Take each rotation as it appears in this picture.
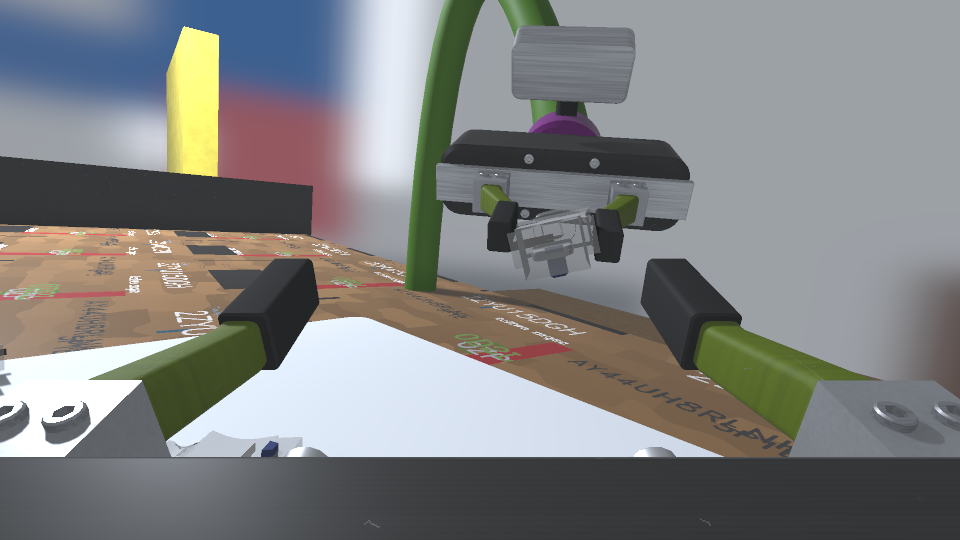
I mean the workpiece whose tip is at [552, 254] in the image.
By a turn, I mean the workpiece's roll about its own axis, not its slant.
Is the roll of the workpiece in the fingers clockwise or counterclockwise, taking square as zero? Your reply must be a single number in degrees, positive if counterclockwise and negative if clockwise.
18
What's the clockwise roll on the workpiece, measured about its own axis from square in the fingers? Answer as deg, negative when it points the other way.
-18
